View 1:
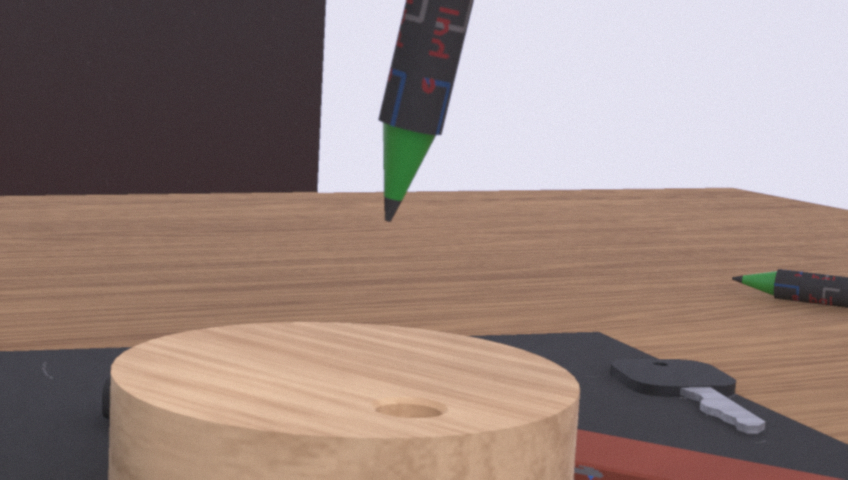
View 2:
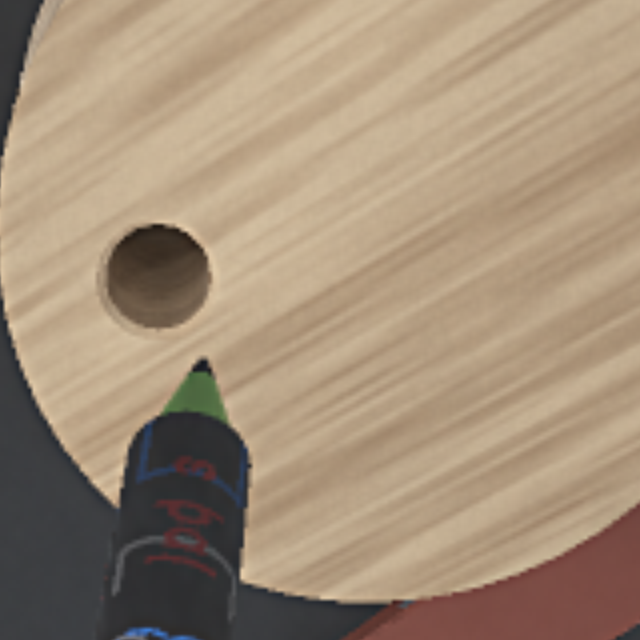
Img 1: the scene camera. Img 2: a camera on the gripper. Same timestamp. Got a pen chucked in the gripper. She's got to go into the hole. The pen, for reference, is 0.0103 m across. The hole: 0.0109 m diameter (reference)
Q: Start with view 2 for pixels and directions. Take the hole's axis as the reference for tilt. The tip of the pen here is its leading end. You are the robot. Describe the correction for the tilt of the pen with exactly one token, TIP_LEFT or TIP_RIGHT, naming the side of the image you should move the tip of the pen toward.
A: TIP_LEFT

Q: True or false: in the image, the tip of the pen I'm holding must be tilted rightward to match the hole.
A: False

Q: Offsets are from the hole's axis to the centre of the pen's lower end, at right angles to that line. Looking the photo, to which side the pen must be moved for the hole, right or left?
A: Left

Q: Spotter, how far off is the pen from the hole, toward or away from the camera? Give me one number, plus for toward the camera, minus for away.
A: +4 mm

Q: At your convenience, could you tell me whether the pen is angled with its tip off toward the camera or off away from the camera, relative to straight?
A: Toward
